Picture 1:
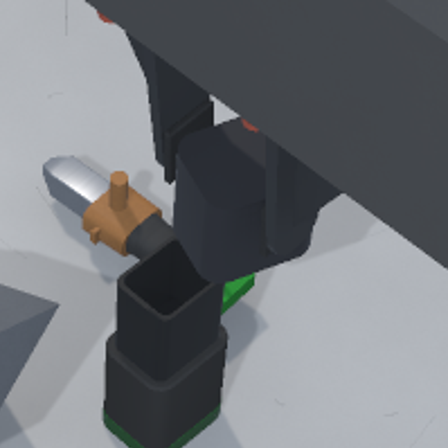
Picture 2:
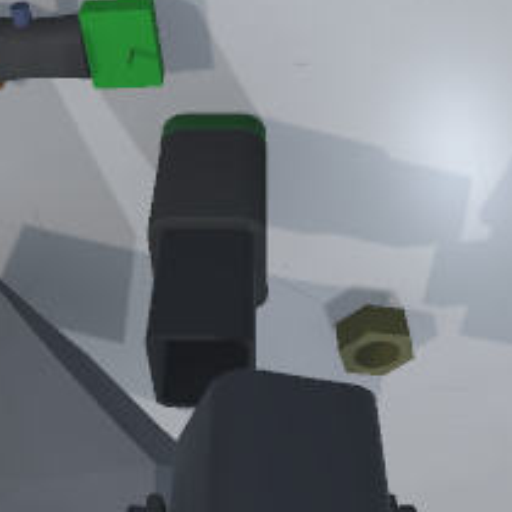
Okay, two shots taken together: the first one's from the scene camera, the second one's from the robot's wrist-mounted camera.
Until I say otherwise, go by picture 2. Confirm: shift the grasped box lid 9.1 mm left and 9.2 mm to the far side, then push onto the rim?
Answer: No. Turn the grasped box lid 20 degrees counterclockwise, as seen from its tail end. Then make that move, and slide it straight on.
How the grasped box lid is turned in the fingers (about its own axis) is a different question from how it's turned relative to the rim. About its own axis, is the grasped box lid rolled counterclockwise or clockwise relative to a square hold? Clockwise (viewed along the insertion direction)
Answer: clockwise
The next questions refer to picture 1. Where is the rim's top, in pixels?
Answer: (171, 276)
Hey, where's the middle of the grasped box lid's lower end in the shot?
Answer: (241, 234)
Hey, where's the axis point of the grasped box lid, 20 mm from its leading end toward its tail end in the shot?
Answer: (249, 165)
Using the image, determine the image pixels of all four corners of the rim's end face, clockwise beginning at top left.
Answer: (112, 281), (178, 230), (230, 272), (164, 324)
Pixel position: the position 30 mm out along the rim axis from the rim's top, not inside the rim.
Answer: (179, 177)
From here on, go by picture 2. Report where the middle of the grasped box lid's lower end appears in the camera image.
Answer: (271, 426)
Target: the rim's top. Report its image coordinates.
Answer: (202, 374)
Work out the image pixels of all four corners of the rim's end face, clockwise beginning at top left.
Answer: (143, 333), (254, 335), (256, 408), (157, 407)
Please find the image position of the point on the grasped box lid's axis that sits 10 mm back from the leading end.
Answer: (273, 496)
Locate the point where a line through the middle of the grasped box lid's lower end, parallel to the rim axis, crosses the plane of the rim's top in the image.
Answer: (270, 338)
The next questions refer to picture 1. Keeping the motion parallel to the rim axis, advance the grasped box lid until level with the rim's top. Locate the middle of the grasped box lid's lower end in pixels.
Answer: (235, 279)
